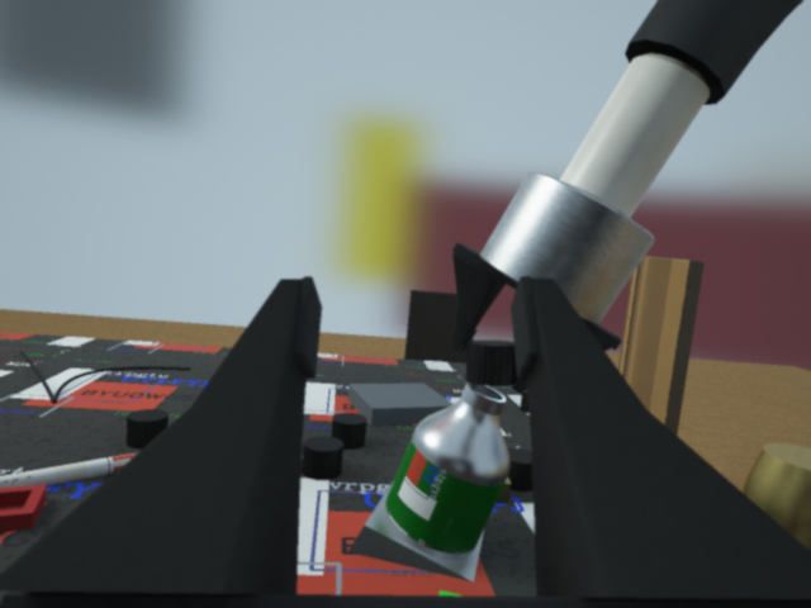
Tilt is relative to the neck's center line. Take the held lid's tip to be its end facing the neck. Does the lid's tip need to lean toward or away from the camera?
It needs to lean away from the camera.
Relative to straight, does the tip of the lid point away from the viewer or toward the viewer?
toward
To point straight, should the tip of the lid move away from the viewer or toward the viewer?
away
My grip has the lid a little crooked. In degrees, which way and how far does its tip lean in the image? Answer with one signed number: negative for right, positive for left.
-21°
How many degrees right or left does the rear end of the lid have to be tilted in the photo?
21° right.
